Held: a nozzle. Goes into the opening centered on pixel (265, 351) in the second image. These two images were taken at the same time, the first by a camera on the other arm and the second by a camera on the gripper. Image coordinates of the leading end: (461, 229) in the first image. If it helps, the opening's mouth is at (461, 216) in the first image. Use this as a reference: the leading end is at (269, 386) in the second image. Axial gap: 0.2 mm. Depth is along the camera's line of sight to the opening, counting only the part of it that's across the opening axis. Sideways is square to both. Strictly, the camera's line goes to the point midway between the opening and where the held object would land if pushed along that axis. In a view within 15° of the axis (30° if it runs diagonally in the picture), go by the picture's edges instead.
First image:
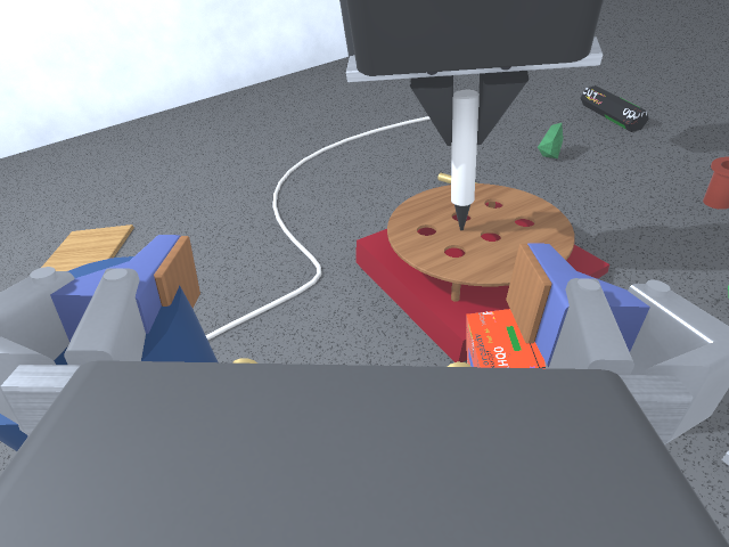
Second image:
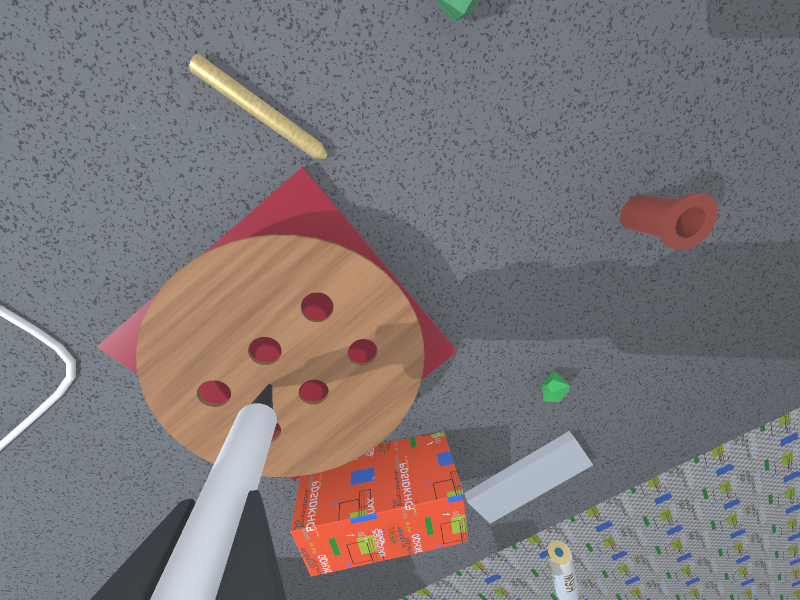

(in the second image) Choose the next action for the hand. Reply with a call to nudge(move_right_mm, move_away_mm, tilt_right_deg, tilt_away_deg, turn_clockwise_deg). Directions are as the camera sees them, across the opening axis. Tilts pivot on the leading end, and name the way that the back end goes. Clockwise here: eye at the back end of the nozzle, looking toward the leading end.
nudge(-6.4, -15.7, 2, 0, 0)
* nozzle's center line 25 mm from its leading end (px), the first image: (462, 195)
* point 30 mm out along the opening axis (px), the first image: (464, 175)
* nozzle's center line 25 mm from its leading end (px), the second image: (254, 425)
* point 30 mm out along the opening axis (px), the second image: (248, 394)
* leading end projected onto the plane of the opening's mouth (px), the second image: (269, 386)
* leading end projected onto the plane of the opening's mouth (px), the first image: (461, 230)
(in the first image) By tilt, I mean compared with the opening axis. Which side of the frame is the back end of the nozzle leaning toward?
Left
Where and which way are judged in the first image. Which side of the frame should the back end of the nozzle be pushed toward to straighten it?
Right
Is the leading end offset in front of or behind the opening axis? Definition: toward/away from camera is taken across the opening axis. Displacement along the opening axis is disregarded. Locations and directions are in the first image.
in front
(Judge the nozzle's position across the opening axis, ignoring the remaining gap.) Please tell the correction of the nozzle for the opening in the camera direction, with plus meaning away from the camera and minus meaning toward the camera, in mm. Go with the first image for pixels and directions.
+17 mm
